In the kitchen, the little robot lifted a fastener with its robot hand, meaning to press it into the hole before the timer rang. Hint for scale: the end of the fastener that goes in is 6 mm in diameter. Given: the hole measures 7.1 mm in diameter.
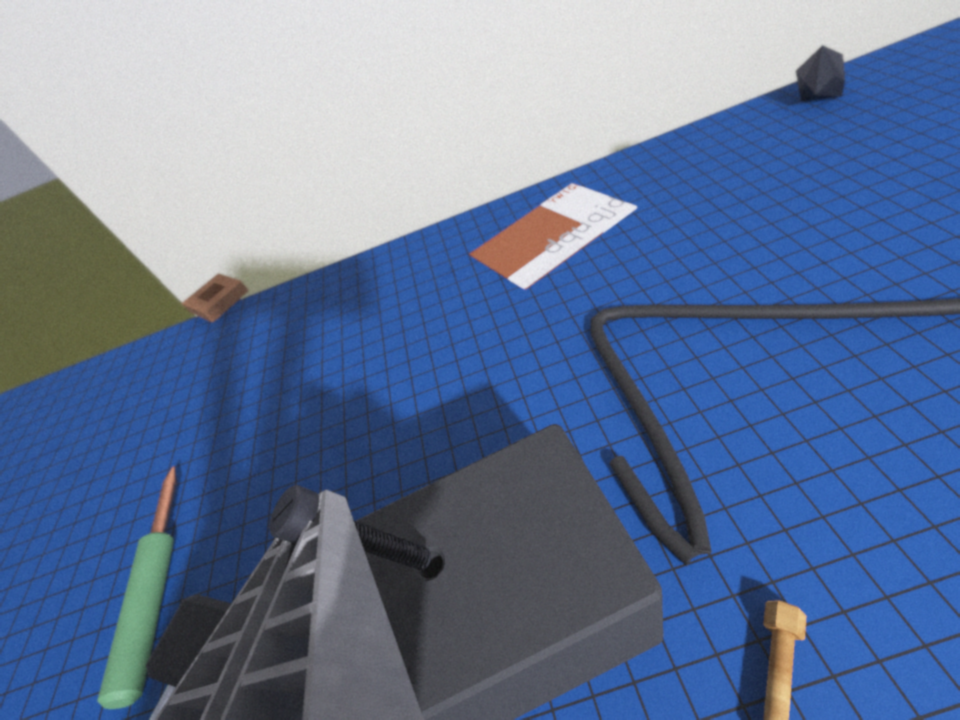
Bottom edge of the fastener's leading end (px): [423, 570]
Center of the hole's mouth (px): [429, 563]
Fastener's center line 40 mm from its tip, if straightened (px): [352, 489]
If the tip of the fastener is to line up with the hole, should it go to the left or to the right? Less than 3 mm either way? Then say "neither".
neither
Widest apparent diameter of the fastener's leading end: 24 px
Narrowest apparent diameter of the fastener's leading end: 13 px
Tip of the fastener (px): [424, 559]
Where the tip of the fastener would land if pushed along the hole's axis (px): [428, 562]
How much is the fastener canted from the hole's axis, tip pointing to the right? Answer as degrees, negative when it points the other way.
28
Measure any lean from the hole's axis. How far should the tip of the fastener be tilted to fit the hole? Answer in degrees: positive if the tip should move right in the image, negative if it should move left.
-28°
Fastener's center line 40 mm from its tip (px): [284, 509]
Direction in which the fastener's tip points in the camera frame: [0.70, 0.49, 0.53]
